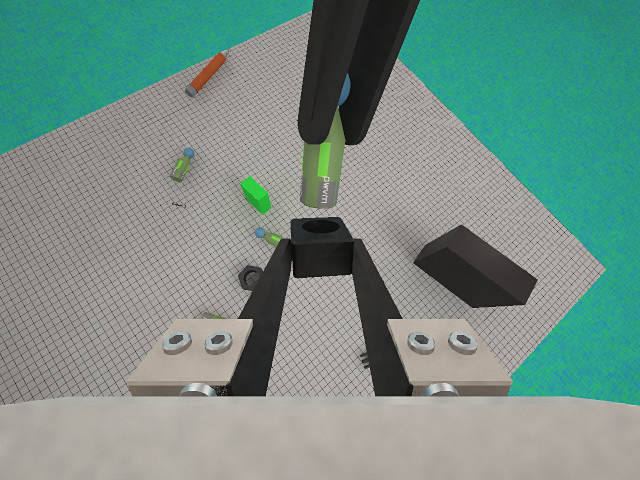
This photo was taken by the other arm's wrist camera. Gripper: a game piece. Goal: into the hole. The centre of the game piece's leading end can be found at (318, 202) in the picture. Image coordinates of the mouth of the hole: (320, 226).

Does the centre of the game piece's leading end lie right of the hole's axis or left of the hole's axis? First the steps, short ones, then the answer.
Leading end at (318, 202), hole at (320, 226)
Gap along the axis ≈ 11.4 mm
Pushed straight in, it lands at (318, 225)
Its miss has a component of 2.7 px left
Scale that way ≈ 2.05 px/mm
Offset = 2.7 / 2.05 = 1.3 mm
Final answer: left

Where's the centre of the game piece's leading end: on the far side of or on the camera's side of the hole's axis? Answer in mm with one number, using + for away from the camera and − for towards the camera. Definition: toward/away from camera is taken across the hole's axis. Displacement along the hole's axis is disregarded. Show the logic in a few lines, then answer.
Leading end at (318, 202), hole at (320, 226)
Gap along the axis ≈ 11.4 mm
Pushed straight in, it lands at (318, 225)
Its miss has a component of 0.8 px away from the camera
Scale that way ≈ 0.74 px/mm
Offset = 0.8 / 0.74 = 1.1 mm
Final answer: 1.1

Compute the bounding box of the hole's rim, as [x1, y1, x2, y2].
[301, 219, 339, 233]

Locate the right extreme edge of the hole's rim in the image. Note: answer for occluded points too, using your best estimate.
(339, 226)

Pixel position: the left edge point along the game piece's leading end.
(300, 200)

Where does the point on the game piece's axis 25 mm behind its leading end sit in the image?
(323, 146)

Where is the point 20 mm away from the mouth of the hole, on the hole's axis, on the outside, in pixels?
(321, 184)

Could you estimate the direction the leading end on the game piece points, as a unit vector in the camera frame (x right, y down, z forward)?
[-0.11, 0.89, 0.45]
